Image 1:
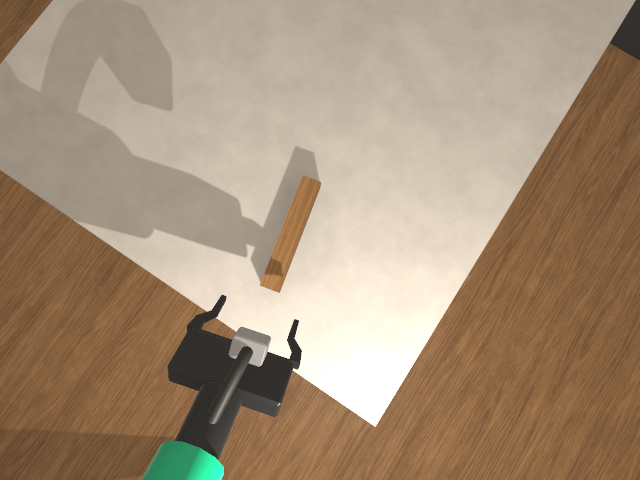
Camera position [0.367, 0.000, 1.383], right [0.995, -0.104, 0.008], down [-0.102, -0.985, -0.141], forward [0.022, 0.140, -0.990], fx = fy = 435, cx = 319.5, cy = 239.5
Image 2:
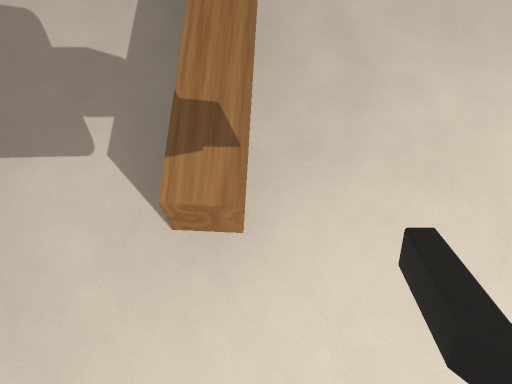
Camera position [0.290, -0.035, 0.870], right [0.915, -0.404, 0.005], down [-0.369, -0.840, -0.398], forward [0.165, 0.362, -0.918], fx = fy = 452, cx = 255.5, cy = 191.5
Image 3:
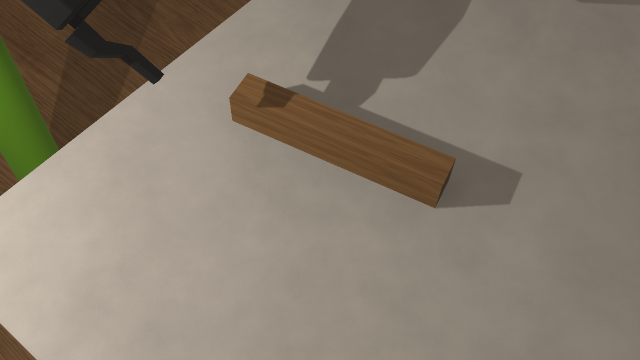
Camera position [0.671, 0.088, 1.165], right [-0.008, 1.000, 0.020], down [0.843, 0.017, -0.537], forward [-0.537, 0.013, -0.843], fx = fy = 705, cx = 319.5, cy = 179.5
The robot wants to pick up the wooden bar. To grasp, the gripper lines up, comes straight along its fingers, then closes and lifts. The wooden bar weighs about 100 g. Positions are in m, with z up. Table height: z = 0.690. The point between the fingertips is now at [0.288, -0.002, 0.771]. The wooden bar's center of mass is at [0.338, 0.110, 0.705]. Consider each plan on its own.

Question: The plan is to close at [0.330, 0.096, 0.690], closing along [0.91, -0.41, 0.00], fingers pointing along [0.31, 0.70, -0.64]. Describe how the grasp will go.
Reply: A finger hits the table on the way in.

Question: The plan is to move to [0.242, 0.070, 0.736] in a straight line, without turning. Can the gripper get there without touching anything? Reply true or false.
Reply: true

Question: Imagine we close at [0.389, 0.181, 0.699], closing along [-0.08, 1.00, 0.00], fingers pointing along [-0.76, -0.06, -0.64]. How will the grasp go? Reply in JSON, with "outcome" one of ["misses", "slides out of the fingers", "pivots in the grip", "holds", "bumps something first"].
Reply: {"outcome": "slides out of the fingers"}
